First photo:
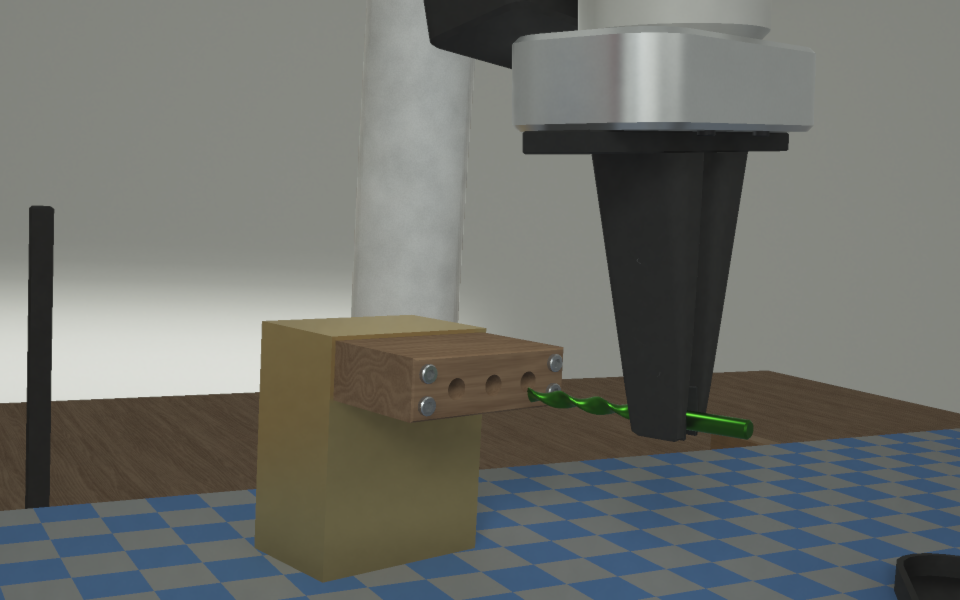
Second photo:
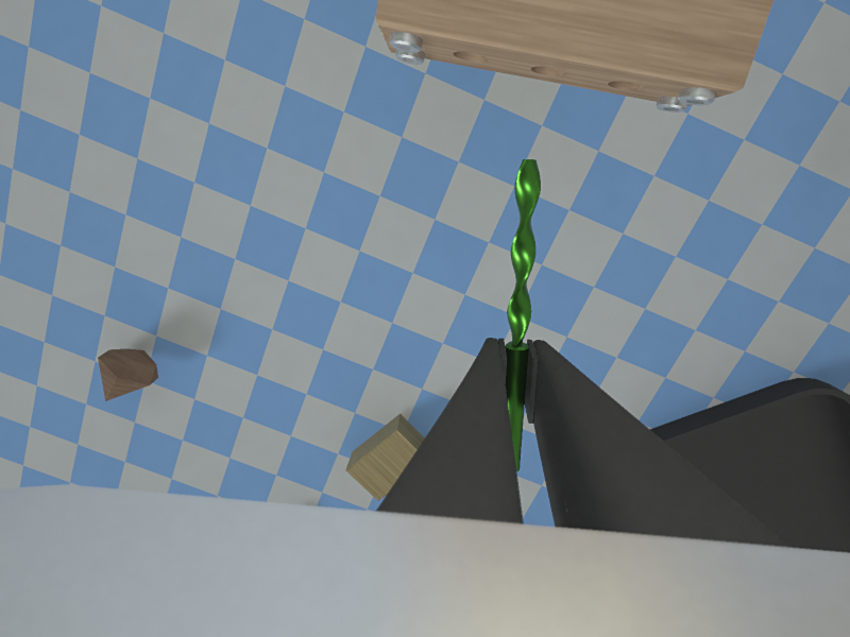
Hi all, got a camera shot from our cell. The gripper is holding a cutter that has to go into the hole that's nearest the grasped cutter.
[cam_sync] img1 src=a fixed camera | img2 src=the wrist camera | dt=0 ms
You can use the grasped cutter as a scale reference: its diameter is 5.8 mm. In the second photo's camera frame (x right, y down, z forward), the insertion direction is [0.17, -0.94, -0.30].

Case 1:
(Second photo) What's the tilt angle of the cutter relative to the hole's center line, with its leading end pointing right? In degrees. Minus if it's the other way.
-10
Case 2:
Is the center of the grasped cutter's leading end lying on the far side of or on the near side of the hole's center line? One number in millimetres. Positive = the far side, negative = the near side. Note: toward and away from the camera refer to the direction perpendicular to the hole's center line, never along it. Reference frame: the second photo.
0.4
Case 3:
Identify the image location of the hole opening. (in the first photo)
(493, 385)
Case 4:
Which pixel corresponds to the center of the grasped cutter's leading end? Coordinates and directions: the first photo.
(530, 394)
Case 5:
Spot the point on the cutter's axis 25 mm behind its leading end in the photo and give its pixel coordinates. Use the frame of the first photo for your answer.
(593, 405)
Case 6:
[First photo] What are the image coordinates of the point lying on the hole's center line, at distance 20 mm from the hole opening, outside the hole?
(534, 395)
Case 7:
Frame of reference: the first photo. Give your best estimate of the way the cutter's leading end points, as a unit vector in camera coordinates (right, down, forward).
[-0.78, -0.08, 0.62]
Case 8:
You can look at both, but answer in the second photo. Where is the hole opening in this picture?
(548, 71)
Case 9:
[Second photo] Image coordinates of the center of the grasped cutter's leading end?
(529, 159)
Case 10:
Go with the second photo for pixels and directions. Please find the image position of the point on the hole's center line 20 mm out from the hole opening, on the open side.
(525, 170)
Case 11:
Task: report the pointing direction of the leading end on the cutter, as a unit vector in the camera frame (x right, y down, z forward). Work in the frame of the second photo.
[0.01, -0.96, -0.27]
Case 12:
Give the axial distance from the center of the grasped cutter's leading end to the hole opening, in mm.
17.7
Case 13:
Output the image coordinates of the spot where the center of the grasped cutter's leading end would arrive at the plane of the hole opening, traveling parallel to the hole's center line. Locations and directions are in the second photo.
(549, 72)
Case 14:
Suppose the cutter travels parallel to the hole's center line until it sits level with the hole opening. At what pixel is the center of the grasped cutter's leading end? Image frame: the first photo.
(494, 386)
